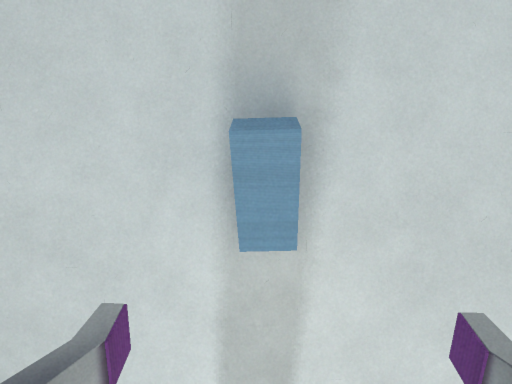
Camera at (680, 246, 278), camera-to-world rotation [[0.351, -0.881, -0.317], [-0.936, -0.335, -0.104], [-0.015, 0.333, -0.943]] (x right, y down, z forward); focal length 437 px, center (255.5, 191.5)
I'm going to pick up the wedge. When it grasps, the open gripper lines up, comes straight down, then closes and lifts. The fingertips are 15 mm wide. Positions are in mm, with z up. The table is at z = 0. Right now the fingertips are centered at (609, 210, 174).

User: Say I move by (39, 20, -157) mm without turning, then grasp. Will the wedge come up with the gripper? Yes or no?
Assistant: No
